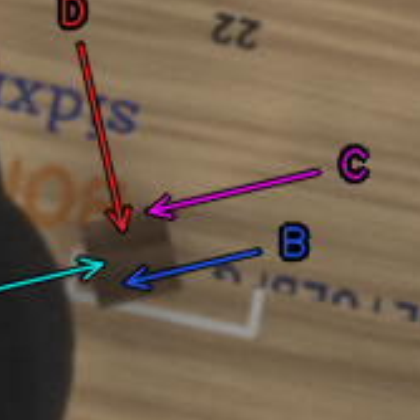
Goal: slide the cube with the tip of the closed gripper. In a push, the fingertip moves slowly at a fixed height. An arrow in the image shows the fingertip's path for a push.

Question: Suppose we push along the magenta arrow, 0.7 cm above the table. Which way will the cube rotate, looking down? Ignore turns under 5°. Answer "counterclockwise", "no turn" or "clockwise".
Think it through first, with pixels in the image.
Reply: The push goes from [317, 172] to [150, 211].
In the image, it goes mostly left.
The center of mass is at [130, 257].
The push's line passes above the center of mass.
Pushing left, above the center of mass, turns it counterclockwise.
Answer: counterclockwise
